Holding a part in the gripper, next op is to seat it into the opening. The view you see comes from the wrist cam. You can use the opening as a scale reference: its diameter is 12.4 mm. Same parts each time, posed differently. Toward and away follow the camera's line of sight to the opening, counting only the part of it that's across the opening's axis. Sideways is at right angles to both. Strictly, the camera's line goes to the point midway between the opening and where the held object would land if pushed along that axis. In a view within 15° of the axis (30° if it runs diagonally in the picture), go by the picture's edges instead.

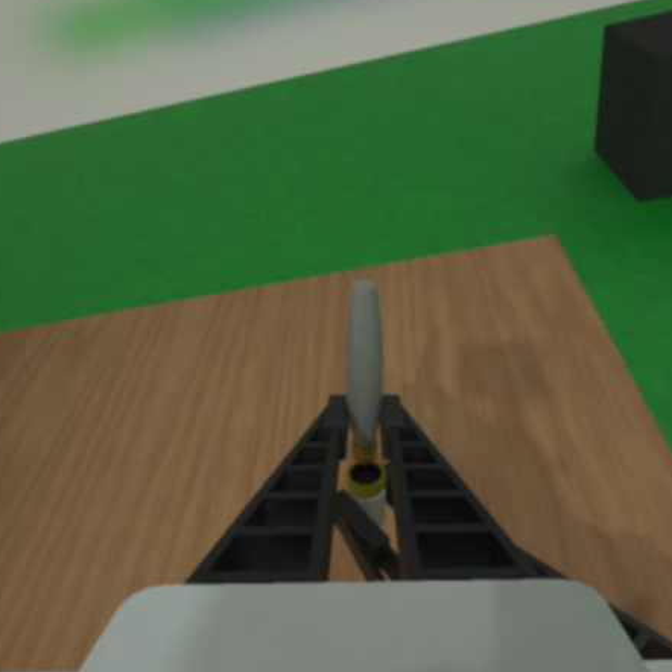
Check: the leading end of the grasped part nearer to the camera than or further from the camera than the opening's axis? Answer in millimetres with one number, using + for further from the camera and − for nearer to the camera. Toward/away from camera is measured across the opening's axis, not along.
4.0
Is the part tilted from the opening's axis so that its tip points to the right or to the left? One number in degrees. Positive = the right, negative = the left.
-1
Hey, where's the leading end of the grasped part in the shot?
(364, 455)
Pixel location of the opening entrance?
(365, 472)

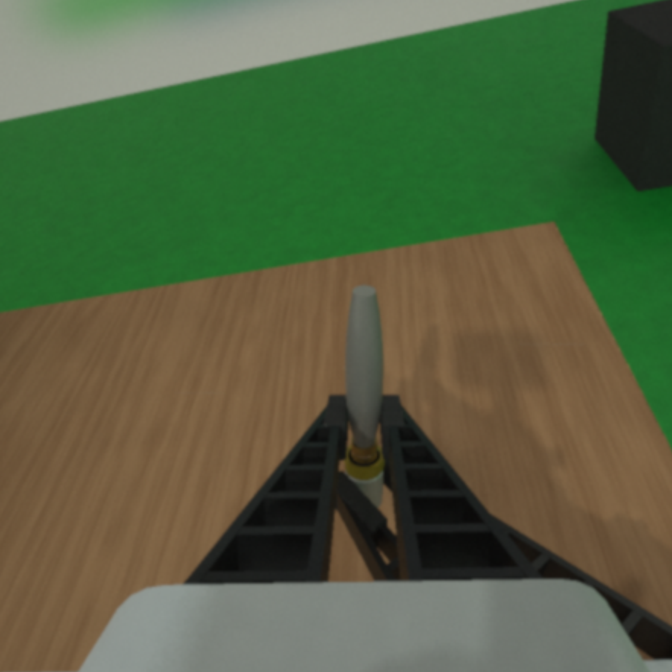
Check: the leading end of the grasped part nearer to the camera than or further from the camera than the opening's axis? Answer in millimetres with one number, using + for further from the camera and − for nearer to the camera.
0.0
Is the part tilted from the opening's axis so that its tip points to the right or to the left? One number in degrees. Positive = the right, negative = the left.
0
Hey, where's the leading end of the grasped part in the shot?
(364, 454)
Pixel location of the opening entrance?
(364, 454)

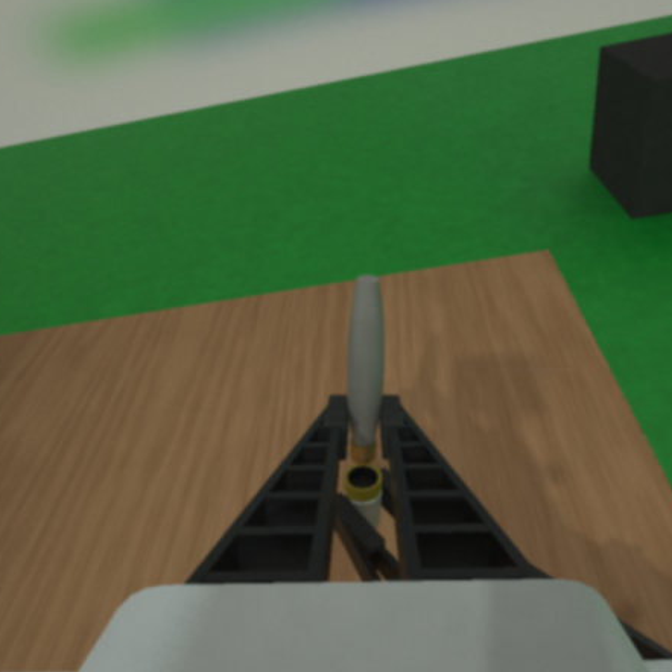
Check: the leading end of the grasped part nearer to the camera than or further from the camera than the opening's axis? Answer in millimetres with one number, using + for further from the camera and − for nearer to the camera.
-2.5
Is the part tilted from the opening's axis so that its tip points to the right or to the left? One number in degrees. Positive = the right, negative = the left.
-1
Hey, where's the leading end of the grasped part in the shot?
(363, 456)
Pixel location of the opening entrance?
(362, 476)

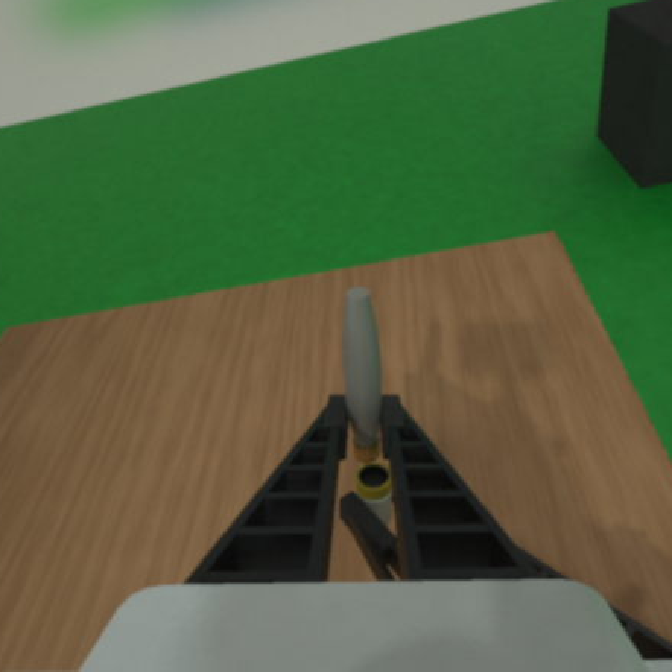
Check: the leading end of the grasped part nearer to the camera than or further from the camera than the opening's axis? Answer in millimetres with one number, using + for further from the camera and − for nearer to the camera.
-3.7
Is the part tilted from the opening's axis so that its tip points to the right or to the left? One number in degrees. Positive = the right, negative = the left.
1
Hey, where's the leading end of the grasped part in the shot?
(366, 453)
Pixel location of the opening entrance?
(373, 475)

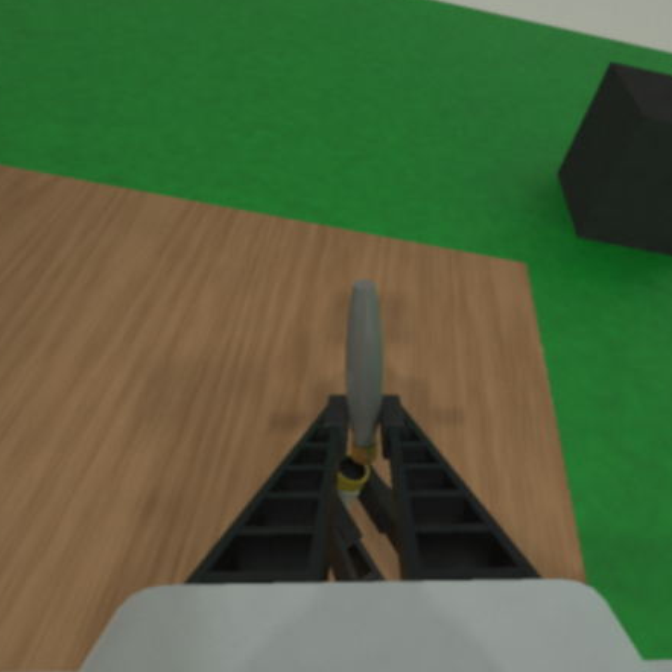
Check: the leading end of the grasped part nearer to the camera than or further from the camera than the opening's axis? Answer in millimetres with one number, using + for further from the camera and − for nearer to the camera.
-4.9
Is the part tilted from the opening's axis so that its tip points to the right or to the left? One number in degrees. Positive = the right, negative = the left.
22
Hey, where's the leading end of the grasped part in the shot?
(364, 455)
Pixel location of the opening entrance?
(351, 467)
